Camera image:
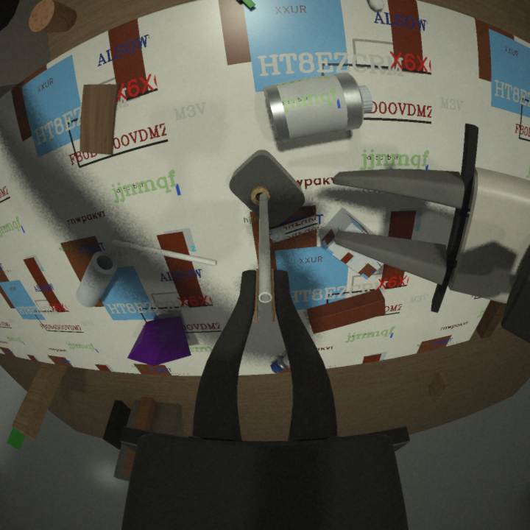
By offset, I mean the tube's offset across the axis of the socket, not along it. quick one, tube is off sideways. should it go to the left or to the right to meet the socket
to the left
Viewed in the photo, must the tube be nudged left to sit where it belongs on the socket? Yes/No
Yes
